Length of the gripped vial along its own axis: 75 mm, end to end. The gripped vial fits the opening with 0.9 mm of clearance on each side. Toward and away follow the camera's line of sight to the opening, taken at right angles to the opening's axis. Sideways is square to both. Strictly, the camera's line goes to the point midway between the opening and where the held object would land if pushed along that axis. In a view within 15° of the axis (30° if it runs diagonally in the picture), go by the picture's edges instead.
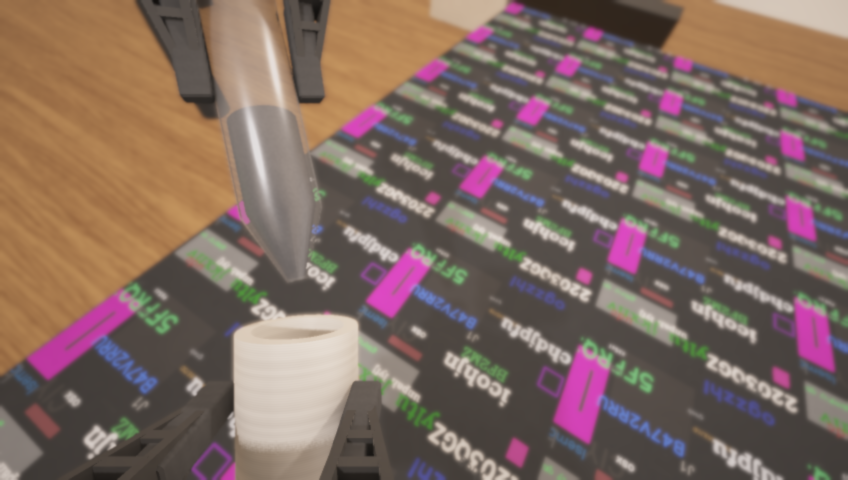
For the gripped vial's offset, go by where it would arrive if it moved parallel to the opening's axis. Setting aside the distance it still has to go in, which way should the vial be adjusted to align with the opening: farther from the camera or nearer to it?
Nearer

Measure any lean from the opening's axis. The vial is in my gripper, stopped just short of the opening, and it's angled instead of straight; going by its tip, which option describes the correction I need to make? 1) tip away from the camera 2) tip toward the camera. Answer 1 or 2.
1

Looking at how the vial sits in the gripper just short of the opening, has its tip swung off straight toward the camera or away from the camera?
Its tip has swung 8.1° toward the camera.

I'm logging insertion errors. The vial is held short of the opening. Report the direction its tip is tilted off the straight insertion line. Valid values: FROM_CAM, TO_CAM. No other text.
TO_CAM

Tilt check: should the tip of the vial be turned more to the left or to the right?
left
